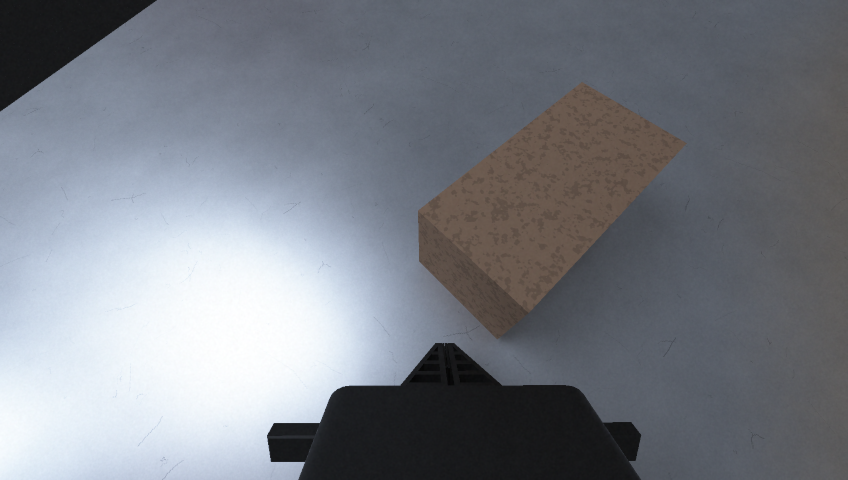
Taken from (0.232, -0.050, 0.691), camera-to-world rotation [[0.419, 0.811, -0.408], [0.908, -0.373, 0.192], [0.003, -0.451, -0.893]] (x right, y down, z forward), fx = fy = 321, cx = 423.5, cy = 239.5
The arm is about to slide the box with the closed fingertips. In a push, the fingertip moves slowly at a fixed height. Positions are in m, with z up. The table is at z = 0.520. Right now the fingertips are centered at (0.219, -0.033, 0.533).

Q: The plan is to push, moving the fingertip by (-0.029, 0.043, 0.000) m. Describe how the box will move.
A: It slides along with almost no turn.
